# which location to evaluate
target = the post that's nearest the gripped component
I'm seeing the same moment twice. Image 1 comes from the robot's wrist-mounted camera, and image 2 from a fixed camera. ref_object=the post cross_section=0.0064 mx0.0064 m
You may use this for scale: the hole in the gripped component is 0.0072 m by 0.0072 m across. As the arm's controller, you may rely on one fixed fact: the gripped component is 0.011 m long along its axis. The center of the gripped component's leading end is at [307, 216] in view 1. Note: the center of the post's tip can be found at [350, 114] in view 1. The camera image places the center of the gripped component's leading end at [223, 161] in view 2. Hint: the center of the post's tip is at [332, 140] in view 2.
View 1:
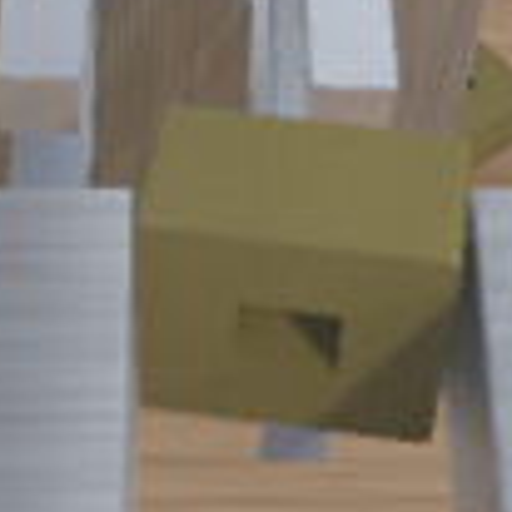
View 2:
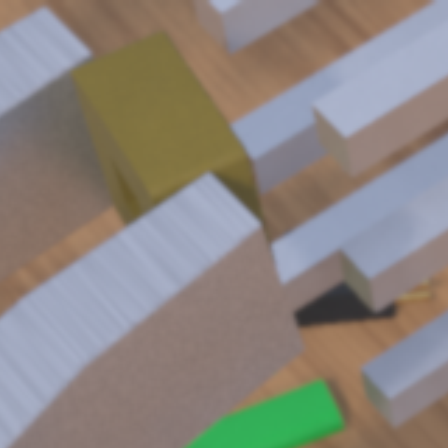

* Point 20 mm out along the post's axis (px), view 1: [365, 326]
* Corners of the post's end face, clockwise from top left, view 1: [312, 85], [397, 87], [386, 142], [305, 140]
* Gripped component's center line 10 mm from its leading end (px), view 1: [290, 327]
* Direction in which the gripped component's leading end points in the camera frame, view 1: [0.15, -0.77, 0.62]
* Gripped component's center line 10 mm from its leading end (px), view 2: [141, 198]
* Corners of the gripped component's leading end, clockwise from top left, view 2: [162, 25], [248, 151], [283, 291], [201, 170]
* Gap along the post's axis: 1.16 cm
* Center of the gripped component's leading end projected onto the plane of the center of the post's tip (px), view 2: [309, 109]
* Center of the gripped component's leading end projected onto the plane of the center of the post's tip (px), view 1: [301, 97]

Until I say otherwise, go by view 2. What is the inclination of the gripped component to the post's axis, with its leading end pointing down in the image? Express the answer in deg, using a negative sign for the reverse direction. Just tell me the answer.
7

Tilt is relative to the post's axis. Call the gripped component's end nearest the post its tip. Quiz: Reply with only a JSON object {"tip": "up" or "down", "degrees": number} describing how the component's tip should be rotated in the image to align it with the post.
{"tip": "up", "degrees": 7}

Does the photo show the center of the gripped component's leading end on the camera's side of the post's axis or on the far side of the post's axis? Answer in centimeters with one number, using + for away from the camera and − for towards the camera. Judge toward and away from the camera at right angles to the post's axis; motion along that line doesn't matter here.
0.12

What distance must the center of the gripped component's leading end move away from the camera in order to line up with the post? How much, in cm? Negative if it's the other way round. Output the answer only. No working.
-0.12

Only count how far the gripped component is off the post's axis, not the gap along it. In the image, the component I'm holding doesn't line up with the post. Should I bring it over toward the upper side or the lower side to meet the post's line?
lower

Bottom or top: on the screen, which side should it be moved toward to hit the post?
bottom

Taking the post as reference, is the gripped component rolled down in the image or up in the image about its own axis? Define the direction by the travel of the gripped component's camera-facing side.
Up

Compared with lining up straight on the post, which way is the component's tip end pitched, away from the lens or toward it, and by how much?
Toward the lens, 6°

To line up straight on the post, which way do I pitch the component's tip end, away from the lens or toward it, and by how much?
Away from the lens, 6°

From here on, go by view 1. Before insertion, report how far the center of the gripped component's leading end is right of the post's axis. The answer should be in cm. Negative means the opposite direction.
-0.36

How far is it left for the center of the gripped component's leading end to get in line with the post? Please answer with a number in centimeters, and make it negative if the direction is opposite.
-0.36

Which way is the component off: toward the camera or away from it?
Toward the camera, 2.3 mm.
